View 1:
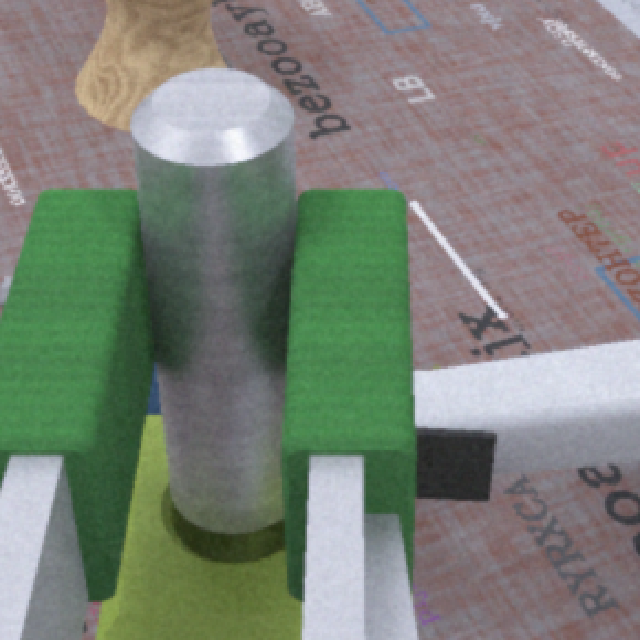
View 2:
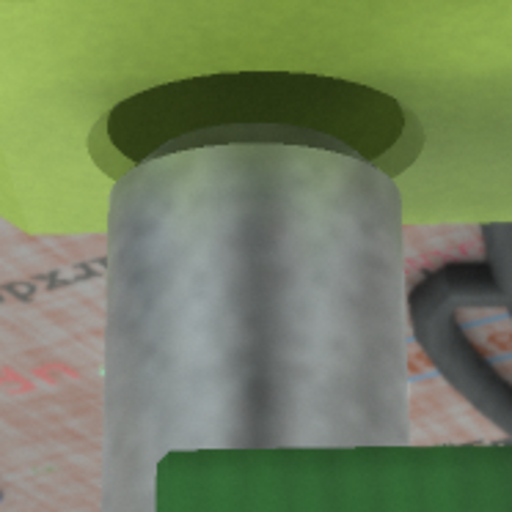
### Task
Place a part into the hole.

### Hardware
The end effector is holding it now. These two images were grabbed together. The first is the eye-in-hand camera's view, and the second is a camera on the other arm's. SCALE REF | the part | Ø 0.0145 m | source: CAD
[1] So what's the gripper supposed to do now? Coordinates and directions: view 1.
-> It's lined up and straight, so slide it straight in.
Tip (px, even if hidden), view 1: (238, 493)
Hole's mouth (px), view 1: (239, 501)
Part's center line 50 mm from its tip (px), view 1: (211, 105)
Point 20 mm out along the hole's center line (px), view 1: (228, 367)
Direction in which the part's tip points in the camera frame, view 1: [0.00, 0.83, 0.56]
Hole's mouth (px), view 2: (255, 145)
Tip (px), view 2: (254, 166)
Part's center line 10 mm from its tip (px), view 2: (255, 356)
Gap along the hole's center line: 1.2 mm
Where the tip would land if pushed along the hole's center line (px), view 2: (253, 145)
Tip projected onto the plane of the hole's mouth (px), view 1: (239, 500)
